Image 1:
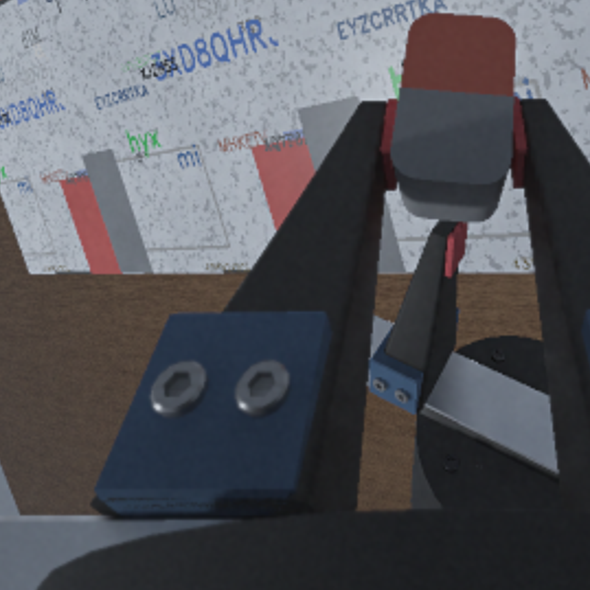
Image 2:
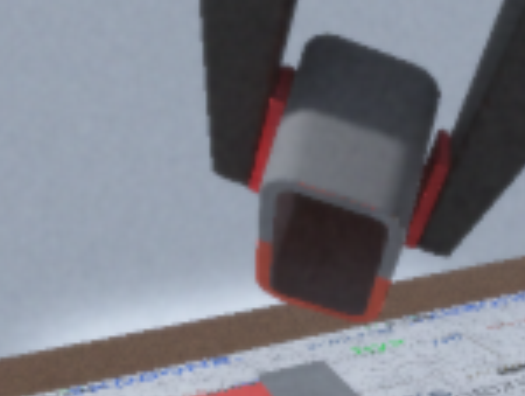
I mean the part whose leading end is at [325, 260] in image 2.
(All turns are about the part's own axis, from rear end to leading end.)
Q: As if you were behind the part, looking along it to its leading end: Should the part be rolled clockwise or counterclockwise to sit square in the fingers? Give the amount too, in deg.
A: 6 deg counterclockwise
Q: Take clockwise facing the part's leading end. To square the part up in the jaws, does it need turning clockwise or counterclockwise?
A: Clockwise
